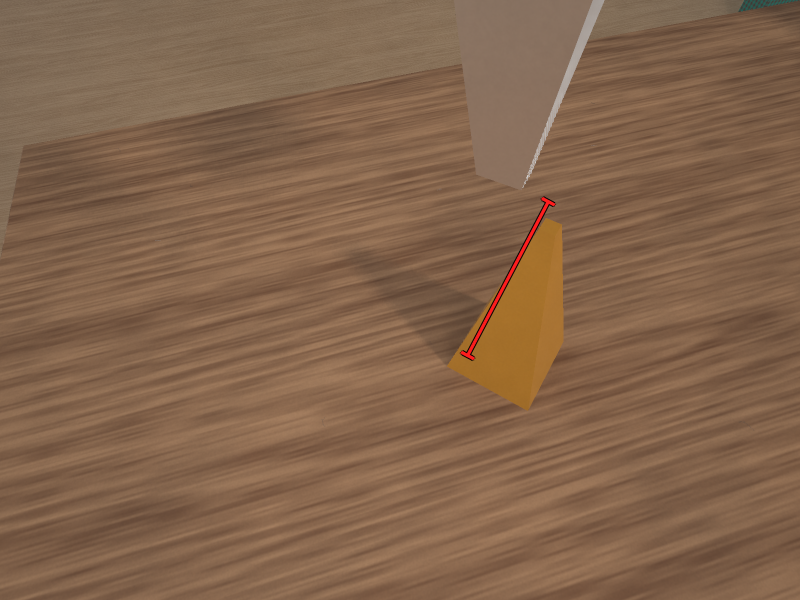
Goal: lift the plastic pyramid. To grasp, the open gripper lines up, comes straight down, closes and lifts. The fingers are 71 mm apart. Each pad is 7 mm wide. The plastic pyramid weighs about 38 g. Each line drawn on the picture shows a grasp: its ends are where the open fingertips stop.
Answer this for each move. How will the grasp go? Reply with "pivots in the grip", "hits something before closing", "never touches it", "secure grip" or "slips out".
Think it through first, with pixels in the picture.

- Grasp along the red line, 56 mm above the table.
Open fingertips: [467, 355] and [548, 201]
Way in: clear.
The fingers overlap it by 21 mm from their tips.
Width at the pads: 14 mm
Once gripped, the pads press on it about 10° from head-on.
Weight: about 38 g
Center of mass: [515, 326], 5 mm horizontally from the middle of where it's gripped
The pads can hold that.
Answer: secure grip
